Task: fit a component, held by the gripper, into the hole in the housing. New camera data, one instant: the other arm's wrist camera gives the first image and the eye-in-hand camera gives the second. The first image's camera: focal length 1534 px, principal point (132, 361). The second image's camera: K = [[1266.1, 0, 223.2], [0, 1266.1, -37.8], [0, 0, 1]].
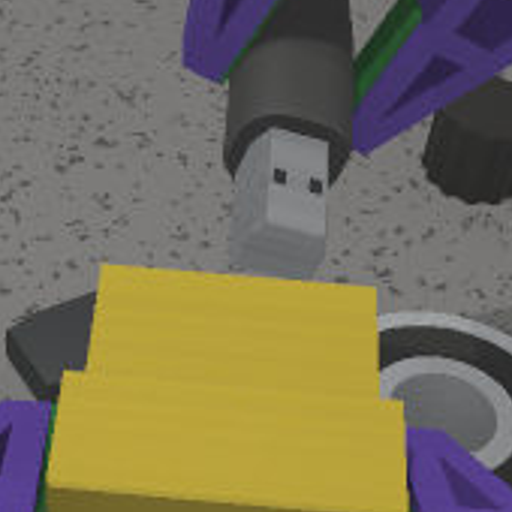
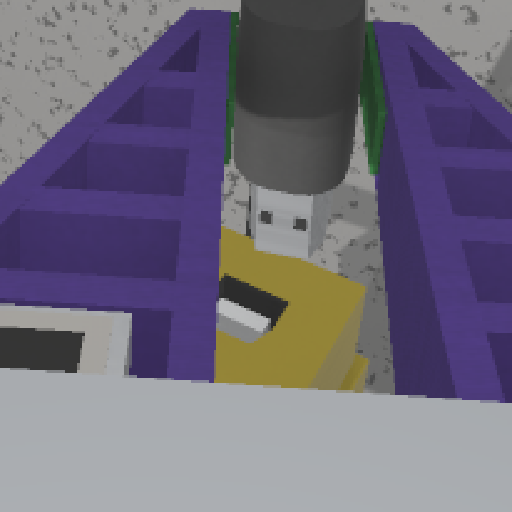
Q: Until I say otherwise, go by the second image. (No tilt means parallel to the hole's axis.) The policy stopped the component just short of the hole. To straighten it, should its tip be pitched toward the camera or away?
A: Its tip should be pitched toward the camera.

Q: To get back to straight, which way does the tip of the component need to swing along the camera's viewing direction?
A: Toward the camera

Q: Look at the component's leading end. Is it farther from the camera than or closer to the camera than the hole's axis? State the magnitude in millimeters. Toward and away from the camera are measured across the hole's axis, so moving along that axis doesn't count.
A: Closer, 1.5 mm

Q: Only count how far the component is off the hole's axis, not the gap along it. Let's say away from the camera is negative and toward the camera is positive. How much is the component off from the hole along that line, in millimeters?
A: +1.5 mm

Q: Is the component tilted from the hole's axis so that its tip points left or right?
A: Right

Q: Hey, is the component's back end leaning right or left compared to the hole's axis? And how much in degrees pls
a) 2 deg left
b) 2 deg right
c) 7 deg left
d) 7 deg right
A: a

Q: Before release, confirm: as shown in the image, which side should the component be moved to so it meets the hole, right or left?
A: Left

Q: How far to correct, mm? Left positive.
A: 4.0 mm

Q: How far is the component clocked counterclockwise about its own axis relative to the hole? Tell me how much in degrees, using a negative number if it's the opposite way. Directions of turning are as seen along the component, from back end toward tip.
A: 14

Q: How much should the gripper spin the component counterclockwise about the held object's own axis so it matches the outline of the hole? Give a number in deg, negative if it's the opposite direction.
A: -14

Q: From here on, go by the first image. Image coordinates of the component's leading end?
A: (281, 252)

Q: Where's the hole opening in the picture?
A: (227, 365)

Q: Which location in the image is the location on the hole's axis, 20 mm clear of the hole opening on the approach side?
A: (237, 210)

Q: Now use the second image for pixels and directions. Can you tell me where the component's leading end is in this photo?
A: (287, 229)

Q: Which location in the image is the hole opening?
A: (241, 309)

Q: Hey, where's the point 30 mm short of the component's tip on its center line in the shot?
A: (302, 17)

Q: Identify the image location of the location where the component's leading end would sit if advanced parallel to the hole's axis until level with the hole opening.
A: (276, 324)

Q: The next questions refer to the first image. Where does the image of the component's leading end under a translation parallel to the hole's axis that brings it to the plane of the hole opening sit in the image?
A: (278, 370)
